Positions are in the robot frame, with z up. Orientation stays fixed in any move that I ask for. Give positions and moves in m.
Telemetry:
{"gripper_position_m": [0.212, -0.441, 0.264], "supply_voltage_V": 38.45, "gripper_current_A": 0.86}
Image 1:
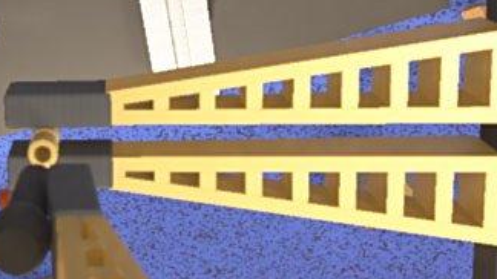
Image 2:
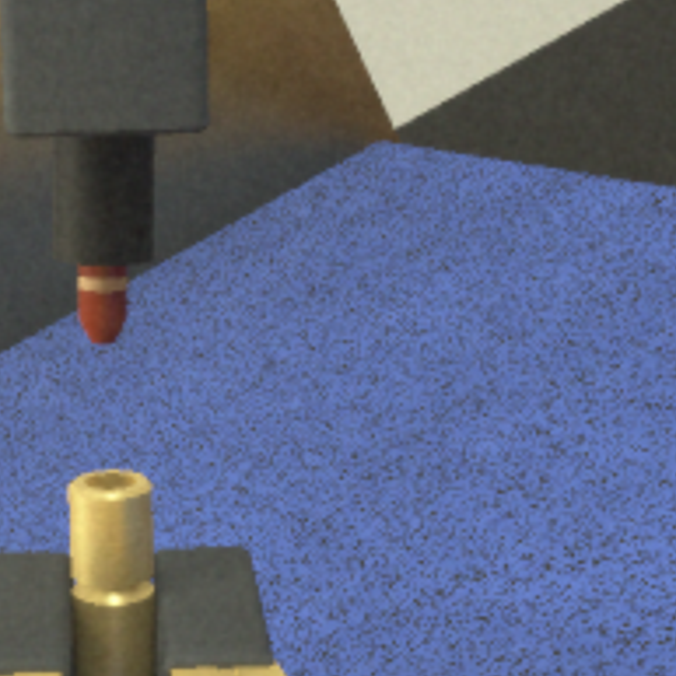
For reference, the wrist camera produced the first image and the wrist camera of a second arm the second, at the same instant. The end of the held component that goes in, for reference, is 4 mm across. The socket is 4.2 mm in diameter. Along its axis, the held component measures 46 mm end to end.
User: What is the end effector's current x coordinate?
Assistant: 0.212 m
